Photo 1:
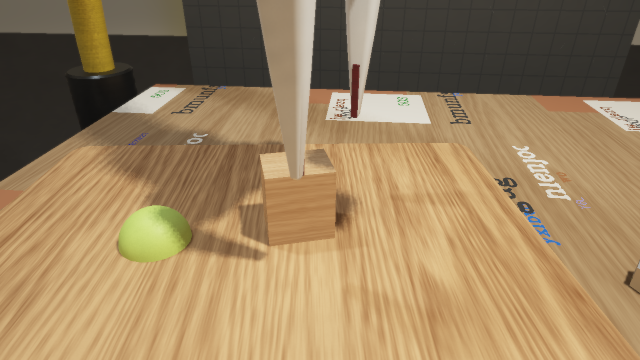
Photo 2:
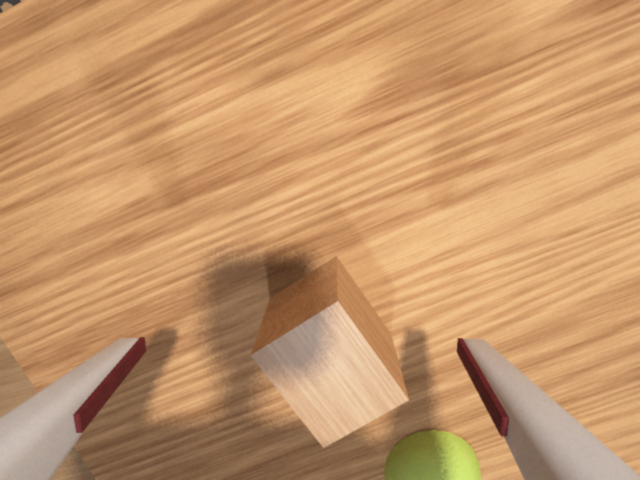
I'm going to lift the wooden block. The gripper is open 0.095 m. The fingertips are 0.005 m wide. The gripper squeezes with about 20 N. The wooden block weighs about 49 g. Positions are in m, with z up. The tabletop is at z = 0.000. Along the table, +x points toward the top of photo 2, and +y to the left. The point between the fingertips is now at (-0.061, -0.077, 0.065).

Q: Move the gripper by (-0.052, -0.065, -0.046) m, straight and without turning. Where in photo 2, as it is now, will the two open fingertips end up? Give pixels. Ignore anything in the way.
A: (349, 403) and (573, 405)

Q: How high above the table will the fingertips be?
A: 0.019 m

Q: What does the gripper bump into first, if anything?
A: The wooden block

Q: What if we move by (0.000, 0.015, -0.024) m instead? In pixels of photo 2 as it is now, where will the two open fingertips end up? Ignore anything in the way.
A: (130, 310) and (396, 311)

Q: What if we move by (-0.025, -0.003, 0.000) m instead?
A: (162, 414) and (459, 416)

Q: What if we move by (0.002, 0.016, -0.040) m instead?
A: (145, 290) and (388, 290)

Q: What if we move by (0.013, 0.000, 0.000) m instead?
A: (141, 305) and (460, 305)

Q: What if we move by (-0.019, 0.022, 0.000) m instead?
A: (85, 396) and (383, 397)

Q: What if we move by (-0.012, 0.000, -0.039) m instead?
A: (187, 325) and (428, 325)
